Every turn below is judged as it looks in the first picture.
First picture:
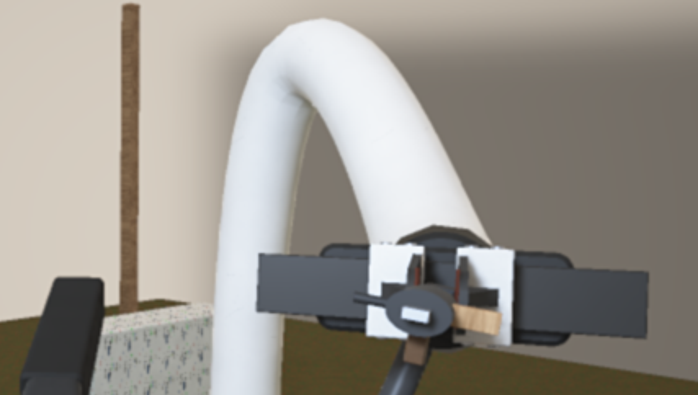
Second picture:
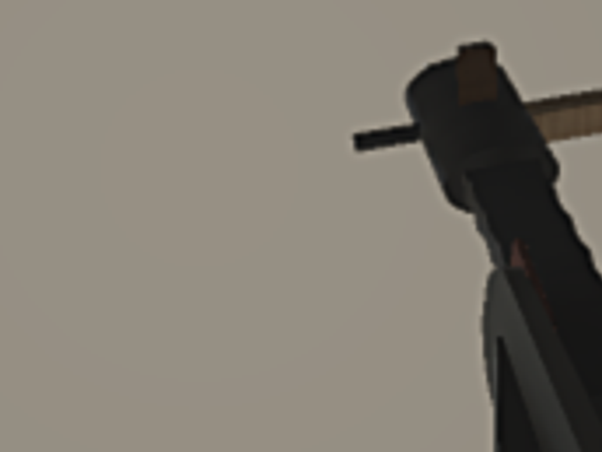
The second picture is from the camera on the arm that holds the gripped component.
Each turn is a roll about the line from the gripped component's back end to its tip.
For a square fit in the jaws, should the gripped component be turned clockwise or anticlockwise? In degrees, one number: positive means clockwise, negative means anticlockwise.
-7
